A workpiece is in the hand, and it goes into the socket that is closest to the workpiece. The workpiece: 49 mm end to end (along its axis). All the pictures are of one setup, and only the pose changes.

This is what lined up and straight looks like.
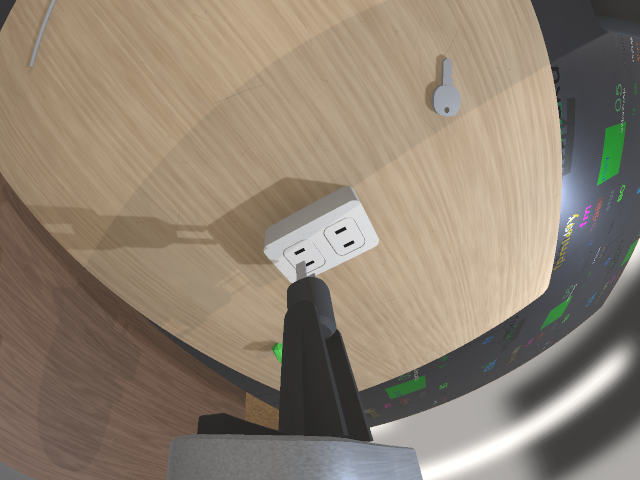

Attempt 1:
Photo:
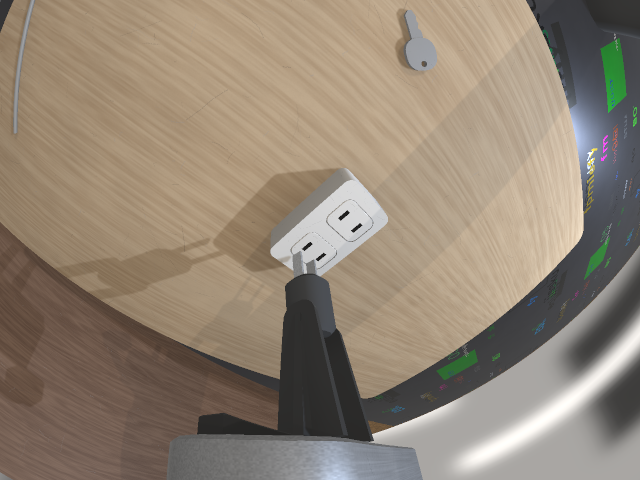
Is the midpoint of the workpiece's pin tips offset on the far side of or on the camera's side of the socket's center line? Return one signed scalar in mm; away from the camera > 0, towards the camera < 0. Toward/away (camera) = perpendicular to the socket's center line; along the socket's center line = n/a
-3
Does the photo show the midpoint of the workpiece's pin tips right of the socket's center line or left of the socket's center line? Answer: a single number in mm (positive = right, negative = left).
-7
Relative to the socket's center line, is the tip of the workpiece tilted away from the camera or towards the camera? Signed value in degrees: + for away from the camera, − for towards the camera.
-16
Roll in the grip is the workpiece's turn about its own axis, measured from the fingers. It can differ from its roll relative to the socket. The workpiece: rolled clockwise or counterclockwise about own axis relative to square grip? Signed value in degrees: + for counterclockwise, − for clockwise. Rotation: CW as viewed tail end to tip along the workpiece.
10
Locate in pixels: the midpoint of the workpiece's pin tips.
(303, 257)
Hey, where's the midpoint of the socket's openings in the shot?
(314, 251)
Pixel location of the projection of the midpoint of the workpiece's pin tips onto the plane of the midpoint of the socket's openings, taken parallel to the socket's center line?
(302, 249)
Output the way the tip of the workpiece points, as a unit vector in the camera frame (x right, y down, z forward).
[-0.12, -0.78, 0.62]
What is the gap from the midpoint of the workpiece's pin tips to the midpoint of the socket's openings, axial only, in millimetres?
8 mm

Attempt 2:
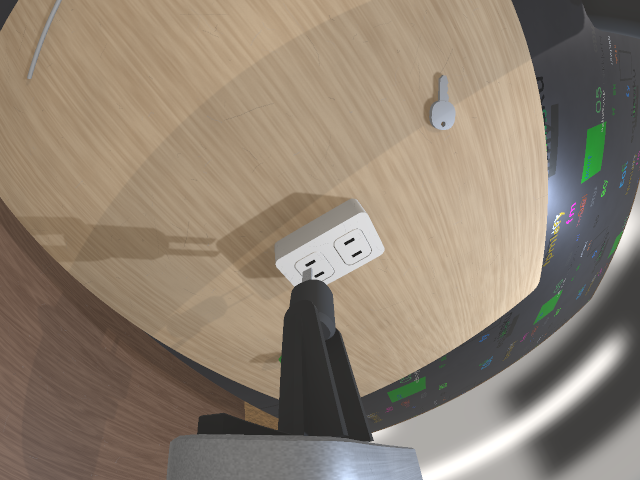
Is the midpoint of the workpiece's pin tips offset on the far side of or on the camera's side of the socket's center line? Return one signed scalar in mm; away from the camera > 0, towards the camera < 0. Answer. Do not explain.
-4
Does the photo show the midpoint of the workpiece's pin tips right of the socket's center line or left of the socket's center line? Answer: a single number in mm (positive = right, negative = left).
-3
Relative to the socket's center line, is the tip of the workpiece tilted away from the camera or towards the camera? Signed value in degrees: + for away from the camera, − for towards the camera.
9
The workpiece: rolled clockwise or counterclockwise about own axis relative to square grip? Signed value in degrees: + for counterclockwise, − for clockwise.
1
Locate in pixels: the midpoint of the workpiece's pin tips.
(312, 277)
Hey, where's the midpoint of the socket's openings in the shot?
(314, 269)
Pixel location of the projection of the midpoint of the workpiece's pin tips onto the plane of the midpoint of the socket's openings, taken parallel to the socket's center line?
(309, 266)
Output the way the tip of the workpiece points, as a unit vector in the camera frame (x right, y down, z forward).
[0.00, -0.45, 0.89]
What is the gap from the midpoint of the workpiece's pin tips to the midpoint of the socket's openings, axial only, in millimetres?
12 mm

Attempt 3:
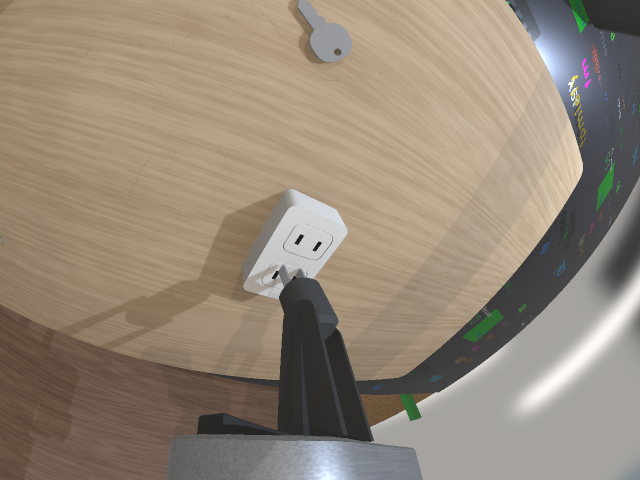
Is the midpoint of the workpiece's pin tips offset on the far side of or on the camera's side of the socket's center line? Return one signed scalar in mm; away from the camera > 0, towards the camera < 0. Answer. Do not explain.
-7
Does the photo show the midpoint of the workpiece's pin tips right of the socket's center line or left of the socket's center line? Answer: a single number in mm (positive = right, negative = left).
4
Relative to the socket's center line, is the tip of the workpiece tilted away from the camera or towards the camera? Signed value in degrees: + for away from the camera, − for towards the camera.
-1
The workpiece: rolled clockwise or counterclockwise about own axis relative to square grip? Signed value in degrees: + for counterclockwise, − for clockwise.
29
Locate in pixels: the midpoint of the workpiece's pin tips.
(290, 270)
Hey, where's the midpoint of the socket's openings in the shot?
(284, 277)
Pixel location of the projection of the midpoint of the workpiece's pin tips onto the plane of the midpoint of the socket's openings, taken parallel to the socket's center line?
(289, 268)
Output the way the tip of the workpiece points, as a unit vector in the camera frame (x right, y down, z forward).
[-0.35, -0.57, 0.74]
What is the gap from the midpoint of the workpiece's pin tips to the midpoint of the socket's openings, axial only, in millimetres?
1 mm

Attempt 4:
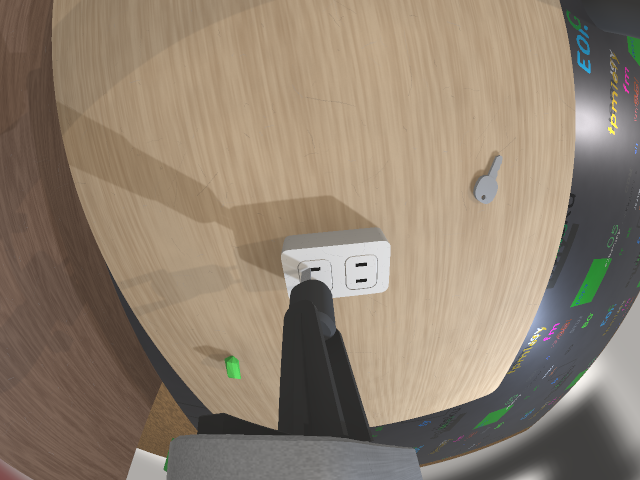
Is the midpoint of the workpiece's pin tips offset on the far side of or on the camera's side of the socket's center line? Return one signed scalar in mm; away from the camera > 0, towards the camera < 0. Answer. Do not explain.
-1
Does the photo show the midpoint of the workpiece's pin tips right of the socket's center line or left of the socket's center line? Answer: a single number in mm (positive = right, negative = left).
-3
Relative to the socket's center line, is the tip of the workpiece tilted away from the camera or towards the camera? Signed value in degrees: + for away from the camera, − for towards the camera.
0
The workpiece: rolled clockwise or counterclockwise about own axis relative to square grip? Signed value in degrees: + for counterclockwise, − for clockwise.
0
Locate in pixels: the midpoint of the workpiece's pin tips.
(311, 277)
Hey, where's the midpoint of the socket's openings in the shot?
(315, 277)
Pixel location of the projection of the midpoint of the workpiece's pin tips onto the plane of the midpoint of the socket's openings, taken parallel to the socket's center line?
(311, 276)
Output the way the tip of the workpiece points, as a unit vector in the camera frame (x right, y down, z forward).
[-0.02, -0.44, 0.90]
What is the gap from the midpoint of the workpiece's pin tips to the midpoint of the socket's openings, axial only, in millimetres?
1 mm

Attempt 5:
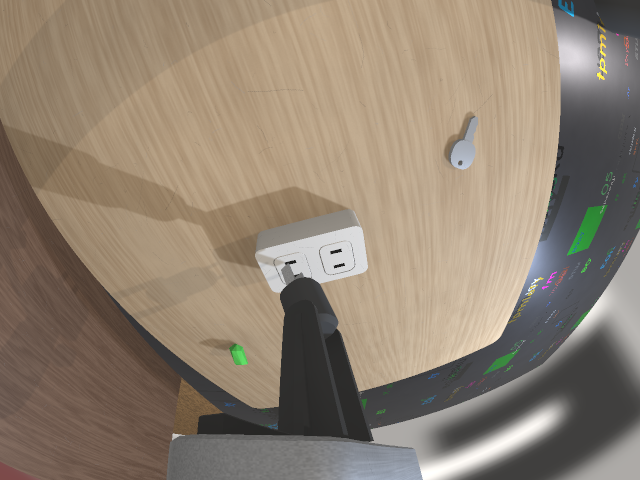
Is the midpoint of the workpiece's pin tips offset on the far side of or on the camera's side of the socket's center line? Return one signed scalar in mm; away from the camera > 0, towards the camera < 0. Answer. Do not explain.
-5
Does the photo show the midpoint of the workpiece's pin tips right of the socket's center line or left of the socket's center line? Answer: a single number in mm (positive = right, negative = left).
-1
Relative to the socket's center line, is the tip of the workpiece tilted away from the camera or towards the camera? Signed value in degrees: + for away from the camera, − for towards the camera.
0
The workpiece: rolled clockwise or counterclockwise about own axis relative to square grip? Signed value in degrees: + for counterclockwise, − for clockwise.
11
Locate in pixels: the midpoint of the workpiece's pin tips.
(291, 271)
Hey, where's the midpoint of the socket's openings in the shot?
(293, 269)
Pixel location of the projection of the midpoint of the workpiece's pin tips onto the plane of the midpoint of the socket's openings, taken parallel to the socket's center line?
(291, 263)
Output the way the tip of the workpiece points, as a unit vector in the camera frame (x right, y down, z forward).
[-0.33, -0.55, 0.77]
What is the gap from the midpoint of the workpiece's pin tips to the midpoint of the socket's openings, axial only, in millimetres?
7 mm
